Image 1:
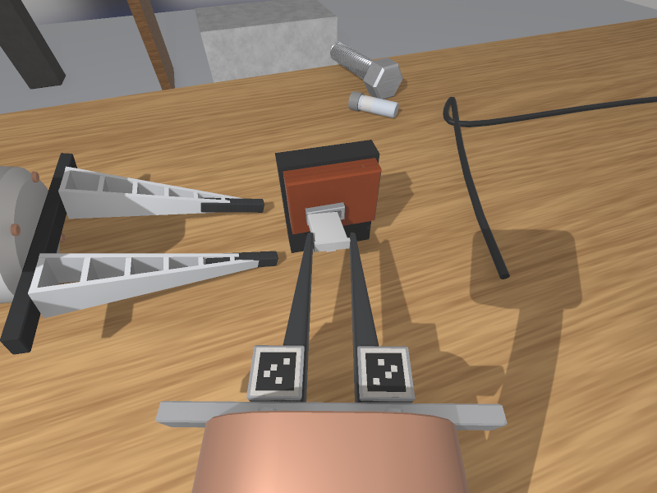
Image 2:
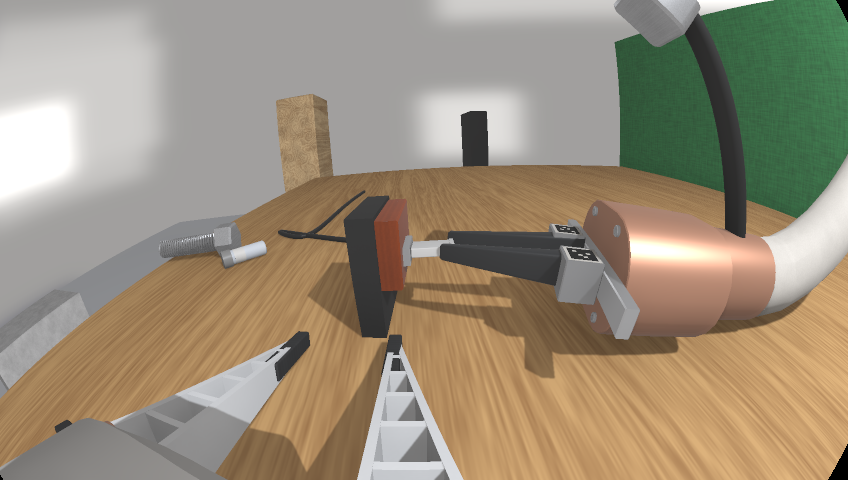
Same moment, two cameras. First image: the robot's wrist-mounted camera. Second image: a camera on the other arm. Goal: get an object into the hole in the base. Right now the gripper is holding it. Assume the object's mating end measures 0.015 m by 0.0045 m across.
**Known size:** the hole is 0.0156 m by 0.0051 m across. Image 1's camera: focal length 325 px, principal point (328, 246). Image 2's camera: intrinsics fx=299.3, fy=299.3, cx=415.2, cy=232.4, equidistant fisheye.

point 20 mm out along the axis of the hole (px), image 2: (452, 248)

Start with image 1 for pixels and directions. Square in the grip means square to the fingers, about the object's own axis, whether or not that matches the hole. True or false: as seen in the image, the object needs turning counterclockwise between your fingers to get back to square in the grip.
True

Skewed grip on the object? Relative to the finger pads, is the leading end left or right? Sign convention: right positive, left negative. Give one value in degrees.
-14
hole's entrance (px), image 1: (326, 216)
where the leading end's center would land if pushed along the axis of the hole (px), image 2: (411, 249)
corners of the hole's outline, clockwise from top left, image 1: (310, 215), (341, 210), (341, 217), (310, 222)
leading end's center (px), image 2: (411, 249)
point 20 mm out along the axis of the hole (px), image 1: (335, 246)
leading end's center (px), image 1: (322, 216)
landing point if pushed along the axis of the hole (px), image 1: (322, 215)

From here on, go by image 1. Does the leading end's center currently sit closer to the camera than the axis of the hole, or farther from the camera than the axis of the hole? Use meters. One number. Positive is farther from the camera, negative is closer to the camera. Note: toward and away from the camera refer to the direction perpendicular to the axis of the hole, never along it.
-0.0014

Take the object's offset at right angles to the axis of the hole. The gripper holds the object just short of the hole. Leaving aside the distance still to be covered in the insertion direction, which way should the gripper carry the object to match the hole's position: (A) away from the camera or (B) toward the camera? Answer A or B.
A

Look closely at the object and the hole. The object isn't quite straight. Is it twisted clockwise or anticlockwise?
clockwise

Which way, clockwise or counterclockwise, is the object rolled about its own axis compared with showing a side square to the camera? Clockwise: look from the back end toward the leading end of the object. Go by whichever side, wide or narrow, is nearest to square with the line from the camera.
clockwise
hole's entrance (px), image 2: (411, 250)
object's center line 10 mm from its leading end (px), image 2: (432, 248)

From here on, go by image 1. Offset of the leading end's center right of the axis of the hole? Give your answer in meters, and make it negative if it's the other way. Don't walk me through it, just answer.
-0.0017

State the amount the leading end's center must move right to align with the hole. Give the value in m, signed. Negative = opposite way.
0.0017
